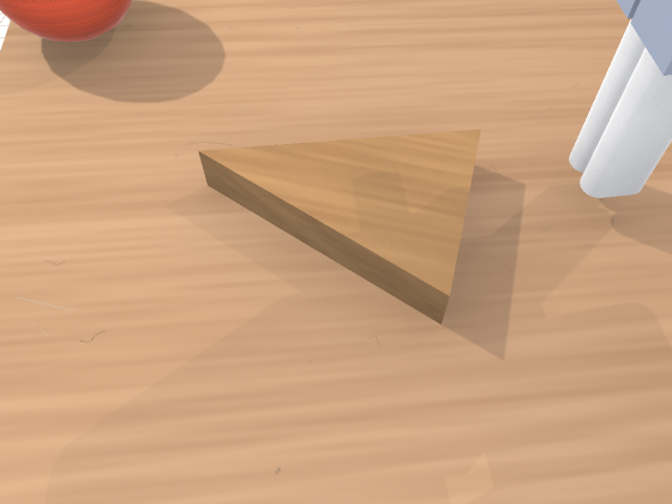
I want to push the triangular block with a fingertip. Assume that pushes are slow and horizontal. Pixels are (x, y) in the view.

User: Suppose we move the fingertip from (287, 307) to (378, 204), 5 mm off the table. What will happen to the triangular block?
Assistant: It slides along with almost no turn.
